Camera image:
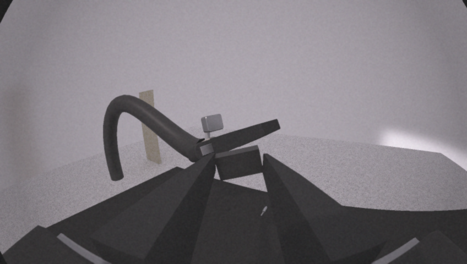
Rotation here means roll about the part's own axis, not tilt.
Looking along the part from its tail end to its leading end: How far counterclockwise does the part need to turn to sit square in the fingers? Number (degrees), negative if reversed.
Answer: -13.4
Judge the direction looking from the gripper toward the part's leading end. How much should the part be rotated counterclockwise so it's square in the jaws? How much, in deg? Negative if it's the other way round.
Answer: -13.4
